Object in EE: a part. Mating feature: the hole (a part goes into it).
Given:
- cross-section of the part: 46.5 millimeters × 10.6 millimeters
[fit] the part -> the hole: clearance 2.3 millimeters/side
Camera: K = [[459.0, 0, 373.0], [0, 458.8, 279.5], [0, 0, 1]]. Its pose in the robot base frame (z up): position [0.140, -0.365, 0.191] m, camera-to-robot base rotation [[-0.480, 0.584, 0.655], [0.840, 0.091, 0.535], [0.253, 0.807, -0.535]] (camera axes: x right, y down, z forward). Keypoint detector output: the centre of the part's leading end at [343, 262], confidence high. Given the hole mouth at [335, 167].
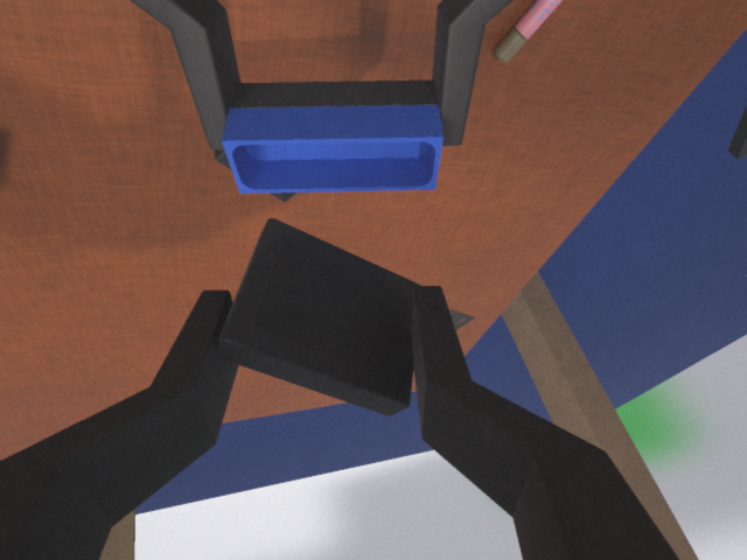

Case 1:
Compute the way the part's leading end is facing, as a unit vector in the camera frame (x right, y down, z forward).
[0.15, -0.80, 0.59]

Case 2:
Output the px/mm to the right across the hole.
3.9

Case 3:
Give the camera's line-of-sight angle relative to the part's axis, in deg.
52.6

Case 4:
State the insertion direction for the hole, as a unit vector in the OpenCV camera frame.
[-0.02, -0.83, 0.55]

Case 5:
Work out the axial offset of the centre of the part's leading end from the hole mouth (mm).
16.0

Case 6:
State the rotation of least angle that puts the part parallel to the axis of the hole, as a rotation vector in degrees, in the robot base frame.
[-10, -2, 1]

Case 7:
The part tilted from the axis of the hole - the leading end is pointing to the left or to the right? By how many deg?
9.9° right

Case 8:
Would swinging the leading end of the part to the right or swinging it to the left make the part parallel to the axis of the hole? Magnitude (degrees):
9.9° left

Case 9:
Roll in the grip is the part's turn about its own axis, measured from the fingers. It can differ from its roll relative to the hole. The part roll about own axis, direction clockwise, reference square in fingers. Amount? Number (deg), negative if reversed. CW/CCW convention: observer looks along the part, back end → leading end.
28.5

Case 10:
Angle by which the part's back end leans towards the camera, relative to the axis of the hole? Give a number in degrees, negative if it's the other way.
2.0

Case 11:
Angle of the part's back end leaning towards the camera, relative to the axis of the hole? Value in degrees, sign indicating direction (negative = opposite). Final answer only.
2.0

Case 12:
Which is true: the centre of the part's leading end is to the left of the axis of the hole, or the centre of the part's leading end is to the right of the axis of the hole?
right

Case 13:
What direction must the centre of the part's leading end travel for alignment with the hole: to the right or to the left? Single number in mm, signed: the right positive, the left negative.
-2.9

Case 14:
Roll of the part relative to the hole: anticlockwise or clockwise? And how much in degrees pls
28.3° clockwise

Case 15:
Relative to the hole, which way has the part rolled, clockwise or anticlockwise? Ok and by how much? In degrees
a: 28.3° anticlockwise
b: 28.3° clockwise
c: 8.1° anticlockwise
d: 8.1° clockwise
b

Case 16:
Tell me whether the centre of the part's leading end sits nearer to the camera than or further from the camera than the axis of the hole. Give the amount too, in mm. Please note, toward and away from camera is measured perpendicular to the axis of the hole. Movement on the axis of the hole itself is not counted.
19.8 mm further

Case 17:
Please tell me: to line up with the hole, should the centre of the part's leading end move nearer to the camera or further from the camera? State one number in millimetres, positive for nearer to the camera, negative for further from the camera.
19.8

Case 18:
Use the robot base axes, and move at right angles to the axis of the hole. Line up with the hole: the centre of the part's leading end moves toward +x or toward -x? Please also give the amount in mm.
16.7 mm -x

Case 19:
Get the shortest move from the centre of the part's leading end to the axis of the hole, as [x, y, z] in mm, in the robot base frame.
[-16.7, -11.0, -0.3]

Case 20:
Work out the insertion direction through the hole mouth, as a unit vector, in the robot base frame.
[-0.11, 0.20, -0.97]
